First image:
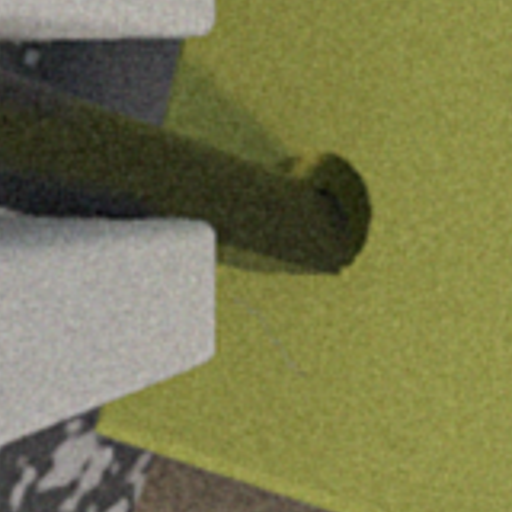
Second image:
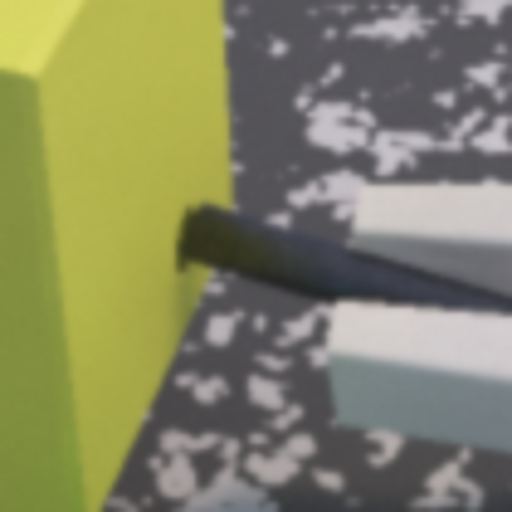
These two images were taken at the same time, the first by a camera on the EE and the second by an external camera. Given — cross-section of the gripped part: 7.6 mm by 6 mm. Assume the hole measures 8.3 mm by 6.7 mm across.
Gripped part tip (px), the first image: (299, 240)
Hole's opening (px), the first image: (312, 214)
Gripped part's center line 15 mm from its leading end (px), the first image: (160, 199)
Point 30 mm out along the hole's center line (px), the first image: (6, 186)
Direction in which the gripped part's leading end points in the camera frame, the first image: [0.42, 0.21, 0.88]
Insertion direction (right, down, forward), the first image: [0.39, 0.09, 0.91]
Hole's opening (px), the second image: (187, 238)
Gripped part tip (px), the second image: (197, 230)
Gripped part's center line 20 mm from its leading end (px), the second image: (354, 279)
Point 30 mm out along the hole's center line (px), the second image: (435, 281)
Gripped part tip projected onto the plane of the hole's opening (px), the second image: (191, 229)
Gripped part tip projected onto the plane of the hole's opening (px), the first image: (304, 241)
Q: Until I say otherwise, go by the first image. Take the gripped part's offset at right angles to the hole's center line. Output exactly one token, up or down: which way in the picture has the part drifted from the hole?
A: down
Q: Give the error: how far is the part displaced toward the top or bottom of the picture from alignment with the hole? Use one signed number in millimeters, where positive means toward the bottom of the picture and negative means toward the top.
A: +1.7 mm
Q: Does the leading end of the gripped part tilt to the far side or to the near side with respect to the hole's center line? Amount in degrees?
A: Near side, 3°
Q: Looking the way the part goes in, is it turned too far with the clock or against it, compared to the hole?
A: Against it
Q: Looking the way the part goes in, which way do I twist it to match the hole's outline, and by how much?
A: Clockwise, 11°
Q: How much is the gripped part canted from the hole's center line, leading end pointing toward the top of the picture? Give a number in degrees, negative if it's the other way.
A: -7
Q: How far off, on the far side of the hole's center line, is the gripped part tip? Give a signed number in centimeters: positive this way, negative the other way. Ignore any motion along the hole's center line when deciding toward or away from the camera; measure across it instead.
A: 0.04
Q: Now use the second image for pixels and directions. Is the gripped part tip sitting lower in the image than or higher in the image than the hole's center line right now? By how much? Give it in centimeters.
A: Higher, 0.11 cm
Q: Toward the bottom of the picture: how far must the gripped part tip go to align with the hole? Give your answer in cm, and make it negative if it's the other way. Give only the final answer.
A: 0.11
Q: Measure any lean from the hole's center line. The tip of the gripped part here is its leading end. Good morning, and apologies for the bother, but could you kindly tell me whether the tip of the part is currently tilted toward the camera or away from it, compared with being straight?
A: Away
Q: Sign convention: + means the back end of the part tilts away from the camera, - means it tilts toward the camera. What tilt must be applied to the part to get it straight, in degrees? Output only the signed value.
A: +2
